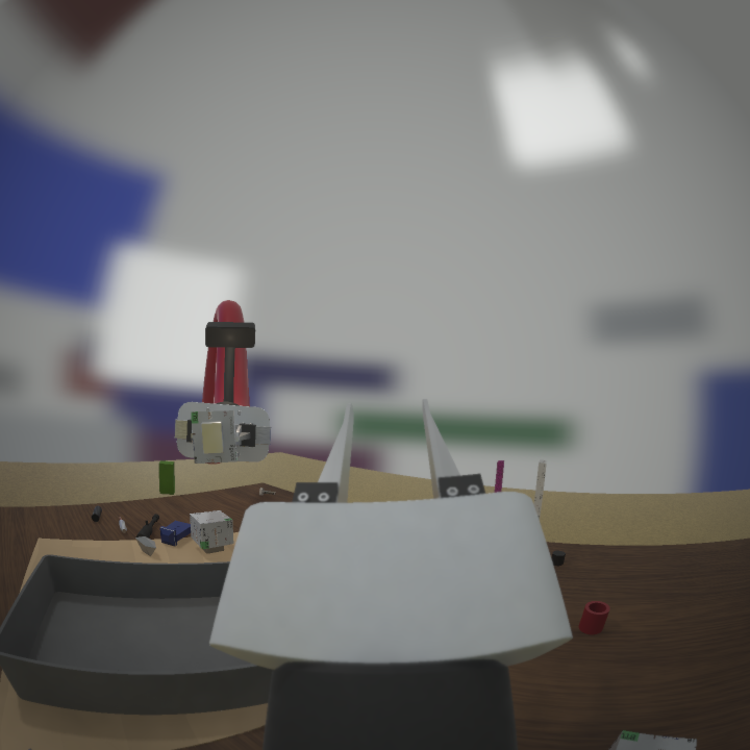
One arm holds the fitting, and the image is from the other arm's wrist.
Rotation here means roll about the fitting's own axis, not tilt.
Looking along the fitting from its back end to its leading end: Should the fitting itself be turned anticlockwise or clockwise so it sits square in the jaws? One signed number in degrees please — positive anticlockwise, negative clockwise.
+6
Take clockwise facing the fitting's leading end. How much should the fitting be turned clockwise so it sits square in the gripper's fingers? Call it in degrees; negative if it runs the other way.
+6
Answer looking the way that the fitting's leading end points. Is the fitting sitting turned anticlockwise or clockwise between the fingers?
clockwise
